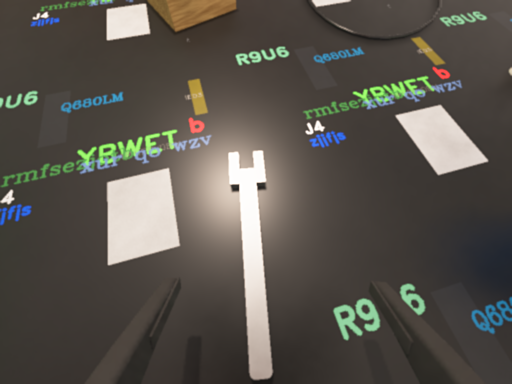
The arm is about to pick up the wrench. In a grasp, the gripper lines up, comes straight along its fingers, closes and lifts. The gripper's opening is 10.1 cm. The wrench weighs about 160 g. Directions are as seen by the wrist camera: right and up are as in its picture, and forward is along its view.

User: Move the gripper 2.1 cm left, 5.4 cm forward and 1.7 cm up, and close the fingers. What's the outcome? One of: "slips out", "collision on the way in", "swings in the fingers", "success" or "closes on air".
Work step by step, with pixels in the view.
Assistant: Open fingertips: (176, 232) and (307, 234)
Their height above the table: 0.7 cm
Way in: clear.
The fingers overlap it by 0.5 cm from their tips.
Width at the pads: 1.3 cm
Once gripped, the pads press on it head-on.
Weight: about 160 g
Center of mass: (251, 233)
The pads can hold that.
Answer: success

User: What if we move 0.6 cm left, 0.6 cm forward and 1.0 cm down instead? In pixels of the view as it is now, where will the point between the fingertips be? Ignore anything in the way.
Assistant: (264, 297)

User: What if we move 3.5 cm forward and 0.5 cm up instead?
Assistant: (270, 256)
